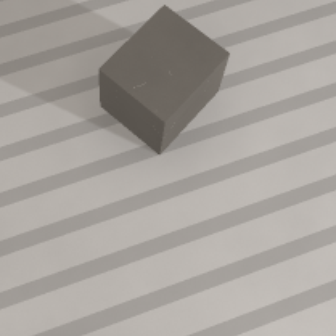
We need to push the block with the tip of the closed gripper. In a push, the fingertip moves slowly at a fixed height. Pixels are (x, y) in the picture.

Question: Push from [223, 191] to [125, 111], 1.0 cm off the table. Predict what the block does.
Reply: It slides, and turns clockwise by about 50° (seen from above).
